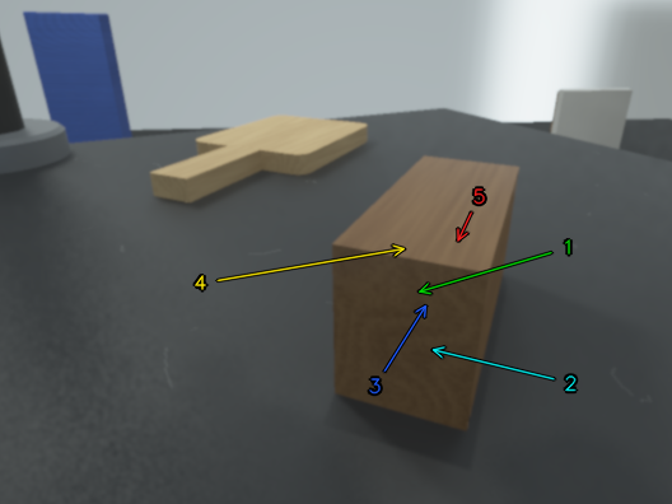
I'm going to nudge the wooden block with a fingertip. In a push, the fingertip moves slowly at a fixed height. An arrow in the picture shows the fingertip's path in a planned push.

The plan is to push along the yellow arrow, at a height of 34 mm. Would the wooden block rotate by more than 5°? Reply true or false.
true
